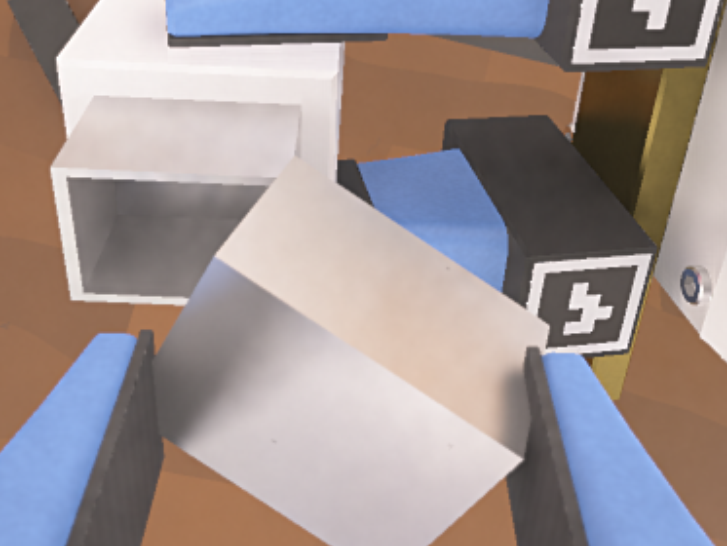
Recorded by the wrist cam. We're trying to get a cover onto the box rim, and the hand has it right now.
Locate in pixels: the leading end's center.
x=368, y=310
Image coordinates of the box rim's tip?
x=175, y=242
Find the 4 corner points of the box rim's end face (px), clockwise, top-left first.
x=50, y=167, x=290, y=178, x=289, y=309, x=71, y=300
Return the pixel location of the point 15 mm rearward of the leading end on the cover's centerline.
x=315, y=419
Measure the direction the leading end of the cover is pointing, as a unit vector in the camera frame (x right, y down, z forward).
[0.29, -0.50, 0.82]
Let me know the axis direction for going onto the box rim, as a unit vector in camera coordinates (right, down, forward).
[0.02, -0.54, 0.84]
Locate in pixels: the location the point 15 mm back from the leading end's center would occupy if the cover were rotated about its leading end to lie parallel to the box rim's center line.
x=368, y=429
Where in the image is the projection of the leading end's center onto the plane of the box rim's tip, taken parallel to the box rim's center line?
x=368, y=276
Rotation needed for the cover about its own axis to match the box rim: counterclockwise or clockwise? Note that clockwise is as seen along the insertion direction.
Counterclockwise
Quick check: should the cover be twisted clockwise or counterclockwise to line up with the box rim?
counterclockwise
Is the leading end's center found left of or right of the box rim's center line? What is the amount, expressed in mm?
Right, 18.6 mm
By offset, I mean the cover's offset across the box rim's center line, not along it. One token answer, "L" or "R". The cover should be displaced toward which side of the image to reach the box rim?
L
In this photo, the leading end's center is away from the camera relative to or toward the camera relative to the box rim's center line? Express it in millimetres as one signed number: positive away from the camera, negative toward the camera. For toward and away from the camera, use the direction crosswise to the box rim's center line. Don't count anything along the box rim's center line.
+0.5
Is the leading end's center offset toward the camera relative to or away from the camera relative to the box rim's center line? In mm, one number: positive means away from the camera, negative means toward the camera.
+0.5
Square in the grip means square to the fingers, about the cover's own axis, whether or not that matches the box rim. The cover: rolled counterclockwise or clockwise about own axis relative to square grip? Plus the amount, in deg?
Clockwise, 27.0 degrees
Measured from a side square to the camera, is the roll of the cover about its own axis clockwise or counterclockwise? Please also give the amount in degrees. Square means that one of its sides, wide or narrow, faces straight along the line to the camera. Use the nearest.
Clockwise, 9.3 degrees
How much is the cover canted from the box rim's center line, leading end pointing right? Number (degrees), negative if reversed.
+16.0
